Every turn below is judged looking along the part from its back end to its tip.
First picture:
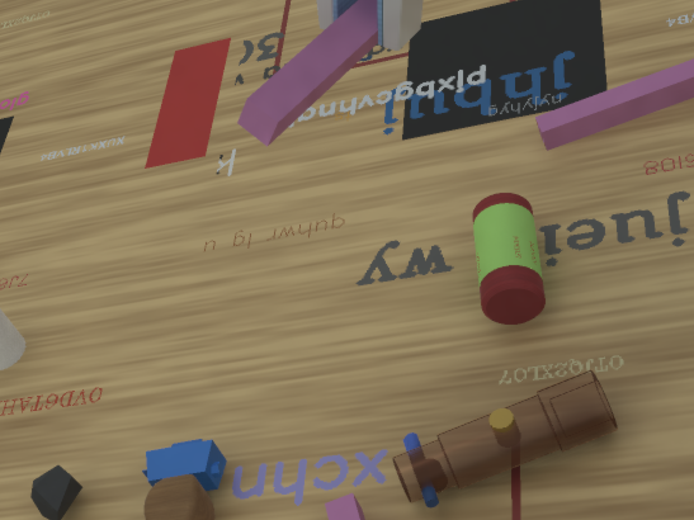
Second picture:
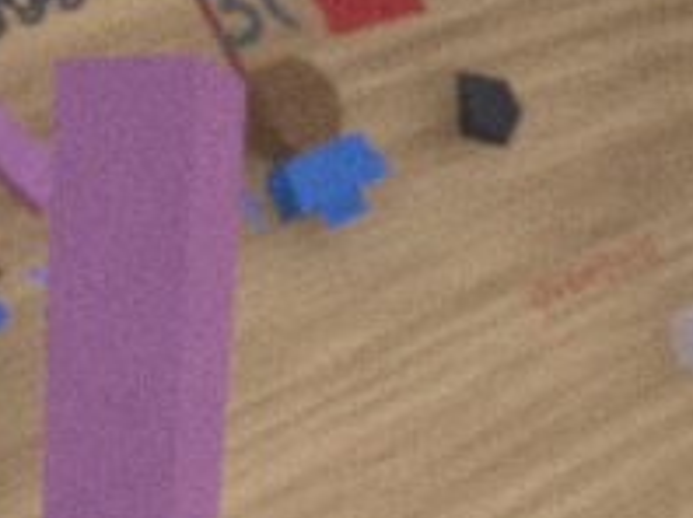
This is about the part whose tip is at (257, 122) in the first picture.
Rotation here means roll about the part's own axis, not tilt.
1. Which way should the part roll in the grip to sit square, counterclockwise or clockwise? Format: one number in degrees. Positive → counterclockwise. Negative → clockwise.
-24
